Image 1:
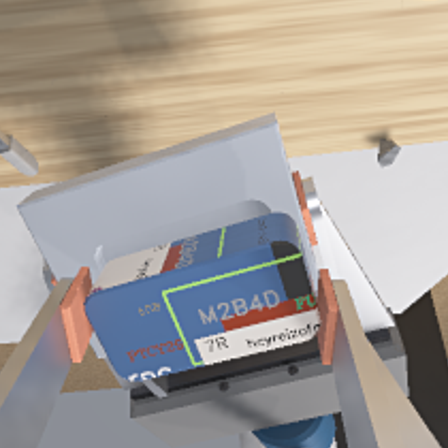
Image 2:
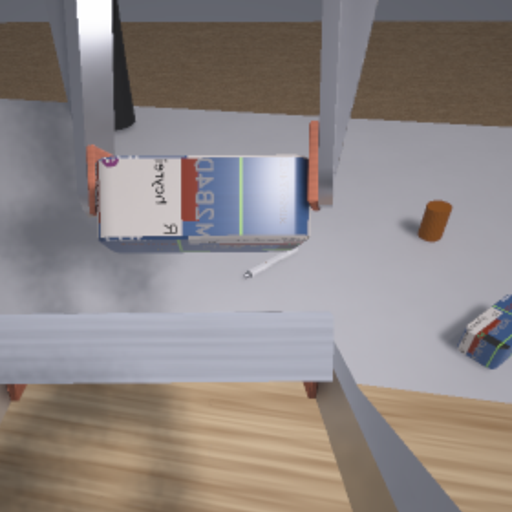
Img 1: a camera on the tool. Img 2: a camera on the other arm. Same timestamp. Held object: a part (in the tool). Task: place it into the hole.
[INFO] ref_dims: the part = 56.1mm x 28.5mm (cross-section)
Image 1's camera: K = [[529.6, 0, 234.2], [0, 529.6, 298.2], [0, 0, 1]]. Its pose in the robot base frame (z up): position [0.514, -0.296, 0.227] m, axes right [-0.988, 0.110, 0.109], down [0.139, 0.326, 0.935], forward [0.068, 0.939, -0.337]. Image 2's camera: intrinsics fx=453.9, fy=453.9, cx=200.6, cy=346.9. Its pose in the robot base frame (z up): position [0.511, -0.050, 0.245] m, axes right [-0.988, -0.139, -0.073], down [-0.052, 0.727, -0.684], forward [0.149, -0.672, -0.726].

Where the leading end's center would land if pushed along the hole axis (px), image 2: [203, 312]
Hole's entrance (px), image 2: [175, 312]
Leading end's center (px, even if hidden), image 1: [208, 280]
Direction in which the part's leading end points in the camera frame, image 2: [0.01, 1.00, 0.08]
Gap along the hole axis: 18.8 mm
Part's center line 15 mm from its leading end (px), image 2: [202, 192]

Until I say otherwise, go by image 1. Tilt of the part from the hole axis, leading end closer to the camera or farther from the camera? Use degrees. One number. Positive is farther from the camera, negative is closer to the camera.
0
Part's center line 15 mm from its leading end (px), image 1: [203, 306]
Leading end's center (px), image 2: [203, 246]
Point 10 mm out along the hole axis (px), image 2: [175, 277]
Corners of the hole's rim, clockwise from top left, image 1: [88, 247], [266, 194], [293, 283], [127, 327]
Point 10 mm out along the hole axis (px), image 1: [188, 279]
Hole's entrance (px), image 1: [191, 265]

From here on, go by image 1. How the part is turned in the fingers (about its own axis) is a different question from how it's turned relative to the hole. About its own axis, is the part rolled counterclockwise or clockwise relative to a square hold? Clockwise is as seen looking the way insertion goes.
Counterclockwise

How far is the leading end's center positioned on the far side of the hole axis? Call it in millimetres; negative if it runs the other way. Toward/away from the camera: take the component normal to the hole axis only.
-5.8

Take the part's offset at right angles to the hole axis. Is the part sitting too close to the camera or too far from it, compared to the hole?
Too close
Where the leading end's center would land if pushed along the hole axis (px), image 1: [213, 253]

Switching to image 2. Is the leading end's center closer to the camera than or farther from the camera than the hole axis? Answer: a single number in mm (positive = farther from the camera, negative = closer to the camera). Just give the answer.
1.8

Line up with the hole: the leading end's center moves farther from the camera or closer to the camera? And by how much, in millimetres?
1.8 mm closer
